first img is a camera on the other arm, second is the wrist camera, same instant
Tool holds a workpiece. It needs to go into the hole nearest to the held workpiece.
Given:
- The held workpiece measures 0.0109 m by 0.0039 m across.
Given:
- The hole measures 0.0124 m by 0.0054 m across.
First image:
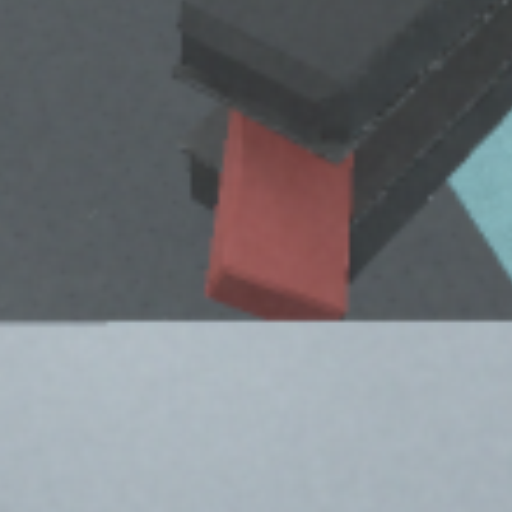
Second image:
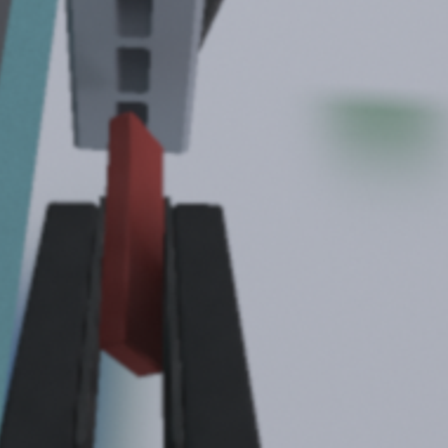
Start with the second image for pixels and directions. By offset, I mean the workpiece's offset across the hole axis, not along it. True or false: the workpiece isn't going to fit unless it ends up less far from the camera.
True
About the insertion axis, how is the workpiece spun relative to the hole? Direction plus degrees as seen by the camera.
CCW 27°
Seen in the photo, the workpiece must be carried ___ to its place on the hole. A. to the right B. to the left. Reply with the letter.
B
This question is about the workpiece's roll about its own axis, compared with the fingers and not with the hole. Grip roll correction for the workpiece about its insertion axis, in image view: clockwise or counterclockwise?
clockwise
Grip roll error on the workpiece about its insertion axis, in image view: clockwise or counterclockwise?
counterclockwise
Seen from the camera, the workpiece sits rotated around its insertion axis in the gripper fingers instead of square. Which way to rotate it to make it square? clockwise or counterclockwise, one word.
clockwise
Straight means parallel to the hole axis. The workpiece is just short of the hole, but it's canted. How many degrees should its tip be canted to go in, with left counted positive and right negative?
-2°
